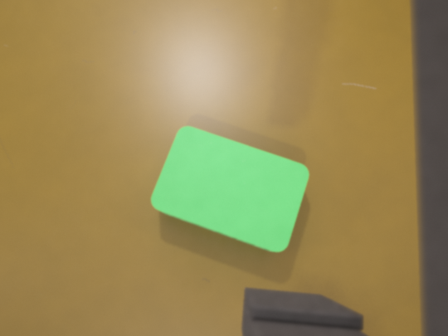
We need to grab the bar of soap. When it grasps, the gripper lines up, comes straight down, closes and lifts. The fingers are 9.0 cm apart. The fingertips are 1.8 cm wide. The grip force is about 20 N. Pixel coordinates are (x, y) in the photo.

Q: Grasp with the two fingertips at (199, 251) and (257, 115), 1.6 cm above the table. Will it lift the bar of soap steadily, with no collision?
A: Yes.
